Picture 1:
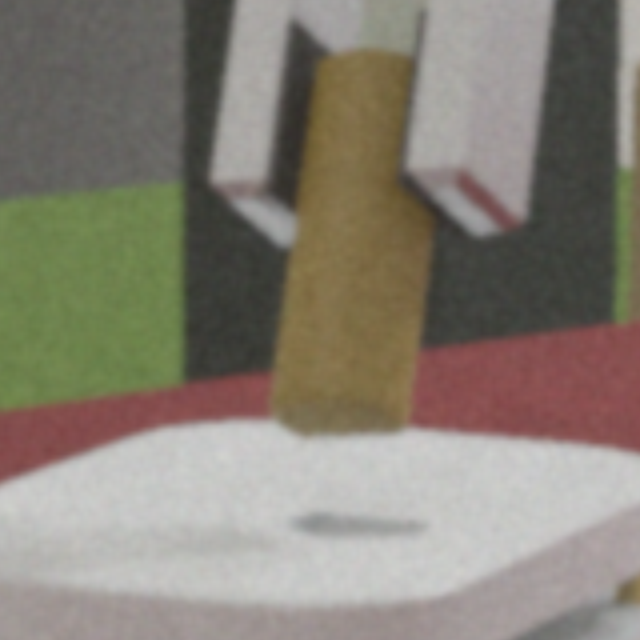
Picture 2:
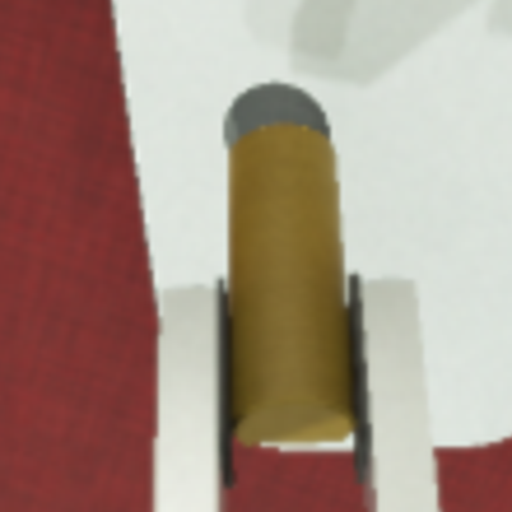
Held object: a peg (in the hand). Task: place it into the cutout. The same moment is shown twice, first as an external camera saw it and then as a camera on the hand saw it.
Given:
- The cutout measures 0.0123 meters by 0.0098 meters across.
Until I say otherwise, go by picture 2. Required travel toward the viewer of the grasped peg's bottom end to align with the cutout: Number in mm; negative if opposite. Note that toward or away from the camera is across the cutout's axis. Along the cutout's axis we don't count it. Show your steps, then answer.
Picture 2: tip at [282, 155], cutout at [276, 133]
Picture 1: tip at [337, 424], cutout at [357, 524]
Let g be the gap along the axis, d the offset away from picture 2's camera, and s the offset to the right in picture 2
s ≈ 1.4 mm
In picture 2 it looks 2.1 mm out along the axis: 0.37 g + 0.93 d - 0.01 s = 2.1
In picture 1 it looks 8.4 mm out along the axis: 0.98 g + 0.14 d + 0.14 s = 8.4
Solving: g = 8.5 mm, d = -1.1 mm
So: -1.1
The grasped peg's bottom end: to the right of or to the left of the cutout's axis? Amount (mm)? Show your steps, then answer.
Tip at [282, 155], cutout at [276, 133]
Gap along the axis ≈ 8.5 mm
Pushed straight in, it lands at [290, 128]
Its miss has a component of 11.9 px to the right
Scale that way ≈ 8.81 px/mm
Offset = 11.9 / 8.81 = 1.4 mm
So: Right, 1.4 mm
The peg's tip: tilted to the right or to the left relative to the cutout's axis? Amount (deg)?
Left, 16 deg
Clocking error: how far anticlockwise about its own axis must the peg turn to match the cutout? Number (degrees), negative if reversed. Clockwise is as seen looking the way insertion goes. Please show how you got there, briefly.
Across its tip, its midline runs from [232, 157] to [331, 154]
Matched to the cutout, that would run from [232, 160] to [331, 151]
So it's rolled about 5° clockwise
So: 5
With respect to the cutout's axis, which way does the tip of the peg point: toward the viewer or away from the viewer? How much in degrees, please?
Toward, 27 deg
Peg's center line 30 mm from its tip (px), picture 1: [382, 100]
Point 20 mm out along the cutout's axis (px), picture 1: [359, 290]
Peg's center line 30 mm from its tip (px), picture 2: [292, 407]
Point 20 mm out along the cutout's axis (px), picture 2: [252, 203]
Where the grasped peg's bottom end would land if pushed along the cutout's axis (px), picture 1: [336, 523]
